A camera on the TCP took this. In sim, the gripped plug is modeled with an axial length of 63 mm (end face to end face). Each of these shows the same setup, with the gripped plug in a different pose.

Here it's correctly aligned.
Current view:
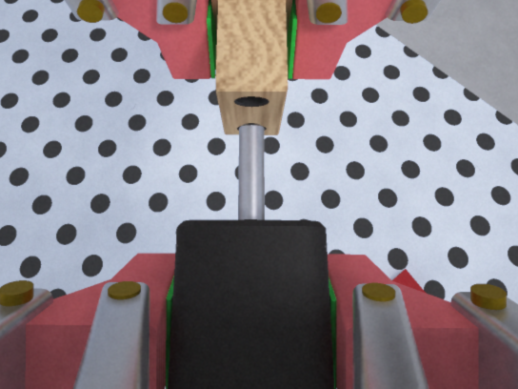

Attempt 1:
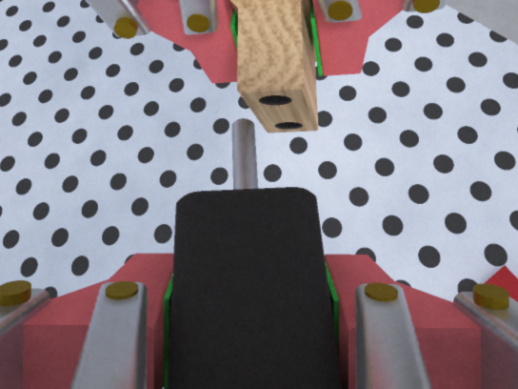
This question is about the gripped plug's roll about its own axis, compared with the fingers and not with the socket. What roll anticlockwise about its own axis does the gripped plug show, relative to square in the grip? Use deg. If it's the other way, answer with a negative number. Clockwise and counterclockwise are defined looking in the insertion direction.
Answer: 0
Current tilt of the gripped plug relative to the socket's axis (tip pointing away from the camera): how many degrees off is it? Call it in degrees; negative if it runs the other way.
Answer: 15
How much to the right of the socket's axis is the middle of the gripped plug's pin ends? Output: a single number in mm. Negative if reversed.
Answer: -8.1
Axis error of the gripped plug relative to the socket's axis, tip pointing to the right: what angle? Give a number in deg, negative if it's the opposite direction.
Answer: -3
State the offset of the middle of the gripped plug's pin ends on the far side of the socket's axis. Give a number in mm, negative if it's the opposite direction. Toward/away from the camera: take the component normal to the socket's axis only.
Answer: 1.8
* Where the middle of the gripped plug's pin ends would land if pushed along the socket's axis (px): [244, 116]

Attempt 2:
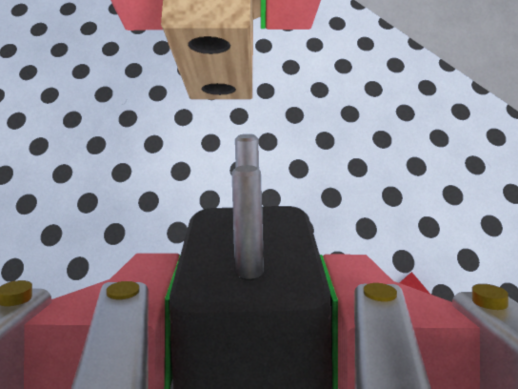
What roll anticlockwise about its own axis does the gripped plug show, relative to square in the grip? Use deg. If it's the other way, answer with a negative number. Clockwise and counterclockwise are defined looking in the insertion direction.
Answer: 0
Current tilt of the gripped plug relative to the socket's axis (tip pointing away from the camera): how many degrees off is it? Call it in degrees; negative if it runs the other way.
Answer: -29
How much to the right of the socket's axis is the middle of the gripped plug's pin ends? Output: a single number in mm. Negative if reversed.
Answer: 5.6
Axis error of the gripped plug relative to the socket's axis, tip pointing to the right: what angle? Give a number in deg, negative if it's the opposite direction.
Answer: -3
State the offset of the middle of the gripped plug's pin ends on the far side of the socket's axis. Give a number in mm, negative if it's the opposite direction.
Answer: 6.9
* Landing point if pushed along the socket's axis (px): [246, 84]

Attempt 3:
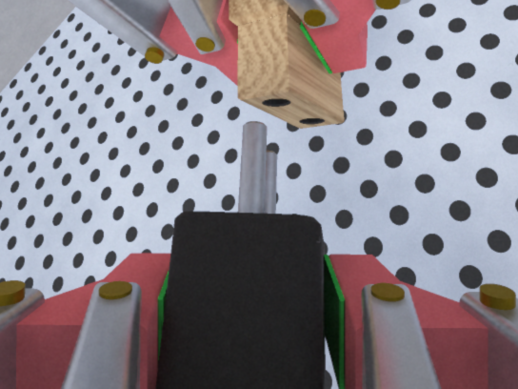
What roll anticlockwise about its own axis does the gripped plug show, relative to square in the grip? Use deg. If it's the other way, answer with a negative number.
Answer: 8
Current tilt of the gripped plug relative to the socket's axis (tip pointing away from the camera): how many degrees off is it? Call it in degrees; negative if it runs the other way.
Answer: 4
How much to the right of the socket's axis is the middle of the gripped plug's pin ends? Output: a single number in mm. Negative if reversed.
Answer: -7.3
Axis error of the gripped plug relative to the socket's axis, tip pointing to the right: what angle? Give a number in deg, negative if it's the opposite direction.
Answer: 3
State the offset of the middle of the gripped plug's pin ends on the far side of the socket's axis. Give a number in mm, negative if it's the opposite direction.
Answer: -16.8
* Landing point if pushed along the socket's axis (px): [260, 91]

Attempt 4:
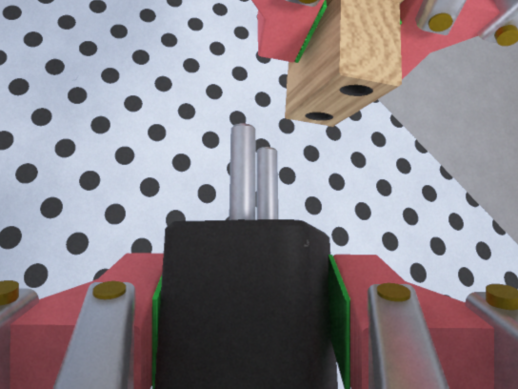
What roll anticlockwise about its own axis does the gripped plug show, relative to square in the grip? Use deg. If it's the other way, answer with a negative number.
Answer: 14
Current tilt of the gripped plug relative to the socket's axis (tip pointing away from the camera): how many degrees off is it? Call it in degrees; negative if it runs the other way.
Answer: -1
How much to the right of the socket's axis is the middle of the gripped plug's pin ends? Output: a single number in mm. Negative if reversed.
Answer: -15.5
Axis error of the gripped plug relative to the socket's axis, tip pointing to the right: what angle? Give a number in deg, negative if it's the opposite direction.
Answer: -5
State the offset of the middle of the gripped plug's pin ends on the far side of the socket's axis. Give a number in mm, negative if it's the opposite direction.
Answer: -5.2
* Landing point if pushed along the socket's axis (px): [260, 90]

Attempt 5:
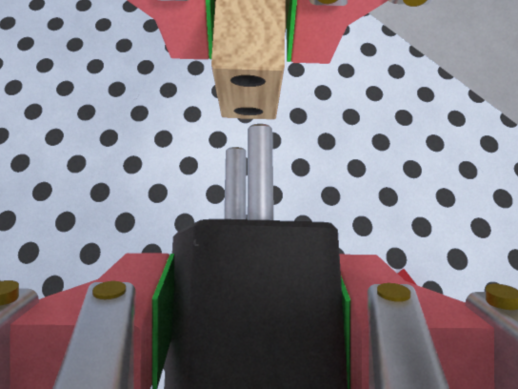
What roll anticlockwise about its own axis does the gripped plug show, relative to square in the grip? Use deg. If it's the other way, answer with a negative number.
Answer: -15
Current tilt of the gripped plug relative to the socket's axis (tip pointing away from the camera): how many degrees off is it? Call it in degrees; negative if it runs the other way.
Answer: 0
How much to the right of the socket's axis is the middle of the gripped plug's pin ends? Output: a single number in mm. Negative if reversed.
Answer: 0.1
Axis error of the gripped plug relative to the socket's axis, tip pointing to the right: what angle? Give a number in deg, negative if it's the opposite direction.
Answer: -2
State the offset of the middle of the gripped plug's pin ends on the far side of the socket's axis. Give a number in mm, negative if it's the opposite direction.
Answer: 2.3
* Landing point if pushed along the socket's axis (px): [248, 101]

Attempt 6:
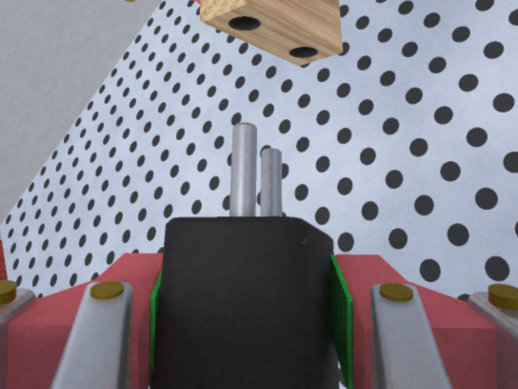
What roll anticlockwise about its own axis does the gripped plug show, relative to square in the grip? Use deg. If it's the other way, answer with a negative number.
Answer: 16
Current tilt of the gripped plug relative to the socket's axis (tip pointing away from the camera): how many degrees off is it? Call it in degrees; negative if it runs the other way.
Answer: 1
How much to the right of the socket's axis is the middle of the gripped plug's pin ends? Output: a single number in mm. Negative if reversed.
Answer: -3.5
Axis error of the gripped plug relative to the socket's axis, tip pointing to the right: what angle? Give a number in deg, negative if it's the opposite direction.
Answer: 1
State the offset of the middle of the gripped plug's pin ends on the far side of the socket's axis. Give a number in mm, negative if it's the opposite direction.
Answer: 2.5
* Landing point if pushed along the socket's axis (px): [259, 44]

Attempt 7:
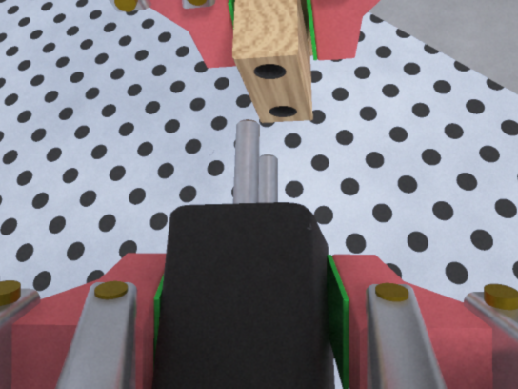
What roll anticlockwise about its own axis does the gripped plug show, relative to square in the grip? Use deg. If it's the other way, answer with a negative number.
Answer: 13
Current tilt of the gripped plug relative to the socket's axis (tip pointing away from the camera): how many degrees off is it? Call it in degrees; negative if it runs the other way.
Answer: 0
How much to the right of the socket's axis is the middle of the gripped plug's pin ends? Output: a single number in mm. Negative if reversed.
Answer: -3.6
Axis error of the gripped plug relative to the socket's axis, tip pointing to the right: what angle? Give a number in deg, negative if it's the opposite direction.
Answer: 0
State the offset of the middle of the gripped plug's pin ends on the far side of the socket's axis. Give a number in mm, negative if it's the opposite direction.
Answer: 0.8
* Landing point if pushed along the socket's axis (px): [259, 94]
